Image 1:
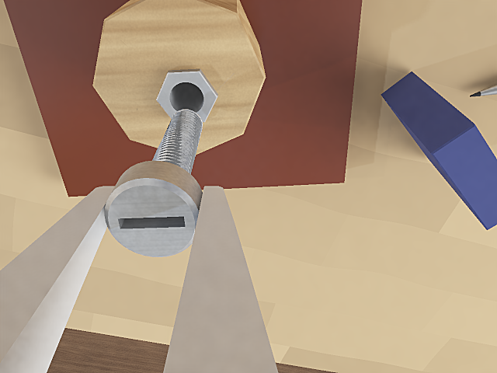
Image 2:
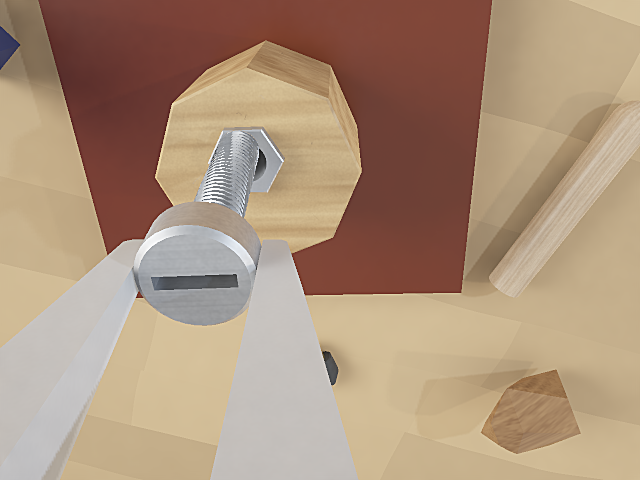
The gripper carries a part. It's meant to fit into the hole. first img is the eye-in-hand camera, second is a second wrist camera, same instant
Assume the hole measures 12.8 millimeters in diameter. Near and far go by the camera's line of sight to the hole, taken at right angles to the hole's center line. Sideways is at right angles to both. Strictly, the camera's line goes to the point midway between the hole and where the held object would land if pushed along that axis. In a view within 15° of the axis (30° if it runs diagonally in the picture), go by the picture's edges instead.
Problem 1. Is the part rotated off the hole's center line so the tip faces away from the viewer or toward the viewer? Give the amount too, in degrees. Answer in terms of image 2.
toward, 1.5°
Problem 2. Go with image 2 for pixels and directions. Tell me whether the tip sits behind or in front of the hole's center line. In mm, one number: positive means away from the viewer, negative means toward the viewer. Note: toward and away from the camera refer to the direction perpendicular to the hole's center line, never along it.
-6.0
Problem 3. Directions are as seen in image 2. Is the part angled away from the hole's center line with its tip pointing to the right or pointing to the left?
left
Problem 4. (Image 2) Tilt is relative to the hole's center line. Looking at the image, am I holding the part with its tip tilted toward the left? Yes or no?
Yes
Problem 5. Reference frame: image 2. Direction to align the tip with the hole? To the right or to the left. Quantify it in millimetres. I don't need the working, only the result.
right, 3.3 mm
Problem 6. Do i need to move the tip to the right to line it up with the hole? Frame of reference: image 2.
yes
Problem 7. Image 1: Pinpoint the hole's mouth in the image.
(186, 98)
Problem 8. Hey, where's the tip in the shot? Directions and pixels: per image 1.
(187, 123)
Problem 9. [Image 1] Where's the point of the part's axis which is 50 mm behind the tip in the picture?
(162, 193)
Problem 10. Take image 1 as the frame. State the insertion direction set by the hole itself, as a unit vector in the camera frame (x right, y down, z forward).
[-0.03, -0.54, 0.84]
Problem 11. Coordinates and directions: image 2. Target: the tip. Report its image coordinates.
(239, 149)
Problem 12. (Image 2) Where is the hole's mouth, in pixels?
(245, 162)
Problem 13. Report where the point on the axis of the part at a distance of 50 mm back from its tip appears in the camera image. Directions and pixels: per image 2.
(208, 242)
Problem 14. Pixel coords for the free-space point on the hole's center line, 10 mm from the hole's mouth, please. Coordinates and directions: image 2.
(240, 175)
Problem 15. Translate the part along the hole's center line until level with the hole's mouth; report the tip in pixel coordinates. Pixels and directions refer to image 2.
(243, 140)
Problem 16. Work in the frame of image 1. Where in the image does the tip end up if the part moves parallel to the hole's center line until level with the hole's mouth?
(188, 116)
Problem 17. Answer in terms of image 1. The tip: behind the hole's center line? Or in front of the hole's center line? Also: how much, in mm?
behind, 6.5 mm
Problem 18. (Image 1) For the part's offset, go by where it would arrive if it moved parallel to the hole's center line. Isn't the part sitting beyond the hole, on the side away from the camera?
Yes
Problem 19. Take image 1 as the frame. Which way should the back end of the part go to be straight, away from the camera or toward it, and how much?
Away from the camera, 1.9 degrees.
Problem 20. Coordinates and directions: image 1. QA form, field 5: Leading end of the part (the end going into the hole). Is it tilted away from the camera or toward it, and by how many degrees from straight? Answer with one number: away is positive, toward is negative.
1.9°
